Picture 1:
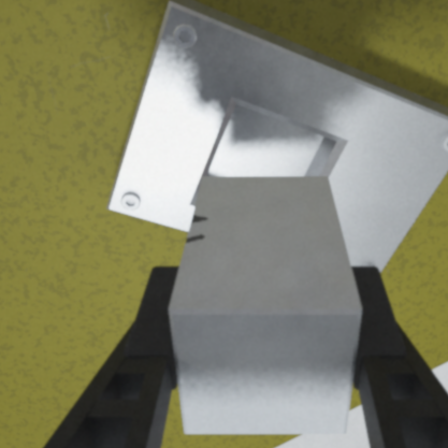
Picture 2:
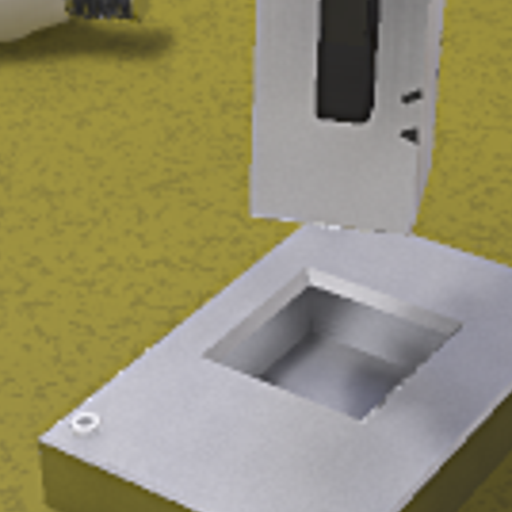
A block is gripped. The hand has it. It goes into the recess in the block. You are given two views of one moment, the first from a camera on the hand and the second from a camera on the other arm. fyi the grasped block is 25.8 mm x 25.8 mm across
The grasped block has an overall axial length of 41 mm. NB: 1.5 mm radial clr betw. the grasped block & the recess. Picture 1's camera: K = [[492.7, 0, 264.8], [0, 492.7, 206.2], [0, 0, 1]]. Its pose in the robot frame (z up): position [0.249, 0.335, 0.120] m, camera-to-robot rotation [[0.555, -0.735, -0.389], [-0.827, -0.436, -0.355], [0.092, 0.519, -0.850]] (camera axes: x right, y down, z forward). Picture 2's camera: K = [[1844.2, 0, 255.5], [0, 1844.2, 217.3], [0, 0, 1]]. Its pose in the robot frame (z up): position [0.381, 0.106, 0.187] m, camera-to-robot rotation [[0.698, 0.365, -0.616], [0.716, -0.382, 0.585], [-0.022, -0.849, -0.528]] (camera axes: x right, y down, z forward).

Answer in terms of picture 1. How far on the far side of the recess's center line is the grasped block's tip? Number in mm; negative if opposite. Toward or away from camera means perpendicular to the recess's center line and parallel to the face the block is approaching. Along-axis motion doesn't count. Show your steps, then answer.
Picture 1: tip at [265, 228], recess at [267, 173]
Picture 2: tip at [342, 193], recess at [334, 339]
Let g be the gap along the axis, d the offset away from picture 1's camera, and s the offset to the right in picture 1
s ≈ -2.8 mm
In picture 1 it looks 11.6 mm out along the axis: 0.47 g + 0.88 d + 0.02 s = 11.6
In picture 2 it looks 23.9 mm out along the axis: 0.81 g + 0.01 d - 0.58 s = 23.9
Solving: g = 27.5 mm, d = -1.5 mm
So: -1.5
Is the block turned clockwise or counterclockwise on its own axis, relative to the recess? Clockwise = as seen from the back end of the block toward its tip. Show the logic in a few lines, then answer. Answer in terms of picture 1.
Across its tip, its midline runs from [208, 228] to [321, 228]
Matched to the recess, that would run from [212, 209] to [316, 246]
So it's rolled about 23° counterclockwise
So: Counterclockwise
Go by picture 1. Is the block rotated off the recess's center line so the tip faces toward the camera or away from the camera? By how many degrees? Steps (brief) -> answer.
Tip at [265, 228]
30 mm back along its center line: [265, 324]
If it were straight, that would be at [281, 328]
The difference has a component of 6.3 px toward the camera
At about 4.35 px/mm, that's 6.3 / 4.35 = 1.4 mm
Its back end leans asin(1.4 / 30) = 3° that way, so its tip points away from the camera
So: Away, 3°
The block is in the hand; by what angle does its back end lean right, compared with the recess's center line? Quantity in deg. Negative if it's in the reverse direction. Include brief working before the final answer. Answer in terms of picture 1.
Tip at [265, 228]
30 mm back along its center line: [265, 324]
If it were straight, that would be at [281, 328]
The difference has a component of 15.3 px left
At about 6.02 px/mm, that's 15.3 / 6.02 = 2.5 mm
Its back end leans asin(2.5 / 30) = 5° that way, so its tip points right
So: -5
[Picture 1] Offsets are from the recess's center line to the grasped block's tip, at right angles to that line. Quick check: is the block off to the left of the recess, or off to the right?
It's off to the left.
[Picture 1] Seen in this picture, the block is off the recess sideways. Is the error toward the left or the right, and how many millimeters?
Toward the left, 2.8 mm
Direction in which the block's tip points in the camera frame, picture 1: [0.00, -0.49, 0.87]
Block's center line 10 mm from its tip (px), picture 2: [346, 137]
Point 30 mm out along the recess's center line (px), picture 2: [334, 188]
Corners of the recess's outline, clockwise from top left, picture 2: [216, 354], [310, 274], [449, 325], [361, 411]
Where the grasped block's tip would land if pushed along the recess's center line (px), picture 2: [342, 330]
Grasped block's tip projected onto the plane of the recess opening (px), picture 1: [255, 170]
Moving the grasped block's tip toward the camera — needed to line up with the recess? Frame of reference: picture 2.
Yes
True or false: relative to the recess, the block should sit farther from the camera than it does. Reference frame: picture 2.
False
